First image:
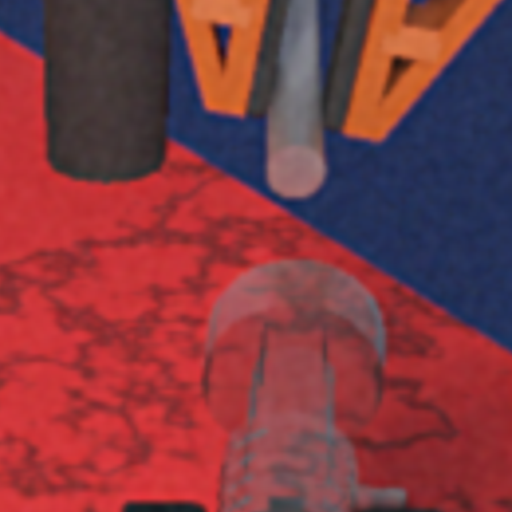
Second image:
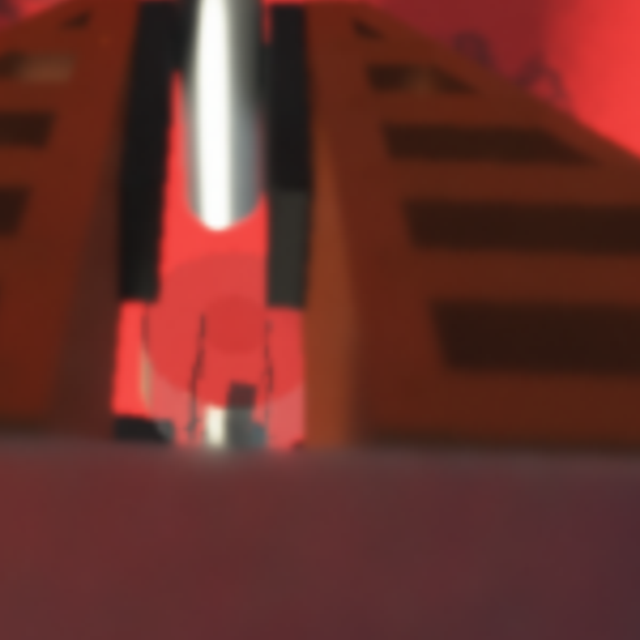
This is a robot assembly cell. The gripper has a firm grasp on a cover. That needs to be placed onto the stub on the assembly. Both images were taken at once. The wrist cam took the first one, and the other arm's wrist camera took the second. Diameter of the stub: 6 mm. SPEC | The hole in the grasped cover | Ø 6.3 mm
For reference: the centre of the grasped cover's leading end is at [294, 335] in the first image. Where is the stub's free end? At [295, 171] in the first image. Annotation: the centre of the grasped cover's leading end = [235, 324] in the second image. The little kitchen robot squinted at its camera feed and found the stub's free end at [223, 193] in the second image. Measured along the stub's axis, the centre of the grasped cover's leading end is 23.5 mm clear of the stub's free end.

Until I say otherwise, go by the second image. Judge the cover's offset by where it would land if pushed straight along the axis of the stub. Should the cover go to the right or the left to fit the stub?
It should go to the left.
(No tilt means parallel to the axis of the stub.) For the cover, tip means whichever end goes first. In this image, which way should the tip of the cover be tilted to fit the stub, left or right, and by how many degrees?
Left, 2.6 degrees
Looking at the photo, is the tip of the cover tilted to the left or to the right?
To the right.
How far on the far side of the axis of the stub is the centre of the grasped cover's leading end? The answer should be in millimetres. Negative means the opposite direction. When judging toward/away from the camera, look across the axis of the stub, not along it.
4.2
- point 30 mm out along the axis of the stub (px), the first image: [298, 337]
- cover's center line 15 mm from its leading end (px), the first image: [290, 427]
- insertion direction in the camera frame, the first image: [0.07, -0.72, 0.69]
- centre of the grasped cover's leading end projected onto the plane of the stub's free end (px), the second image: [232, 150]
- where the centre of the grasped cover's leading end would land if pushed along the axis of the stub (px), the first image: [293, 208]
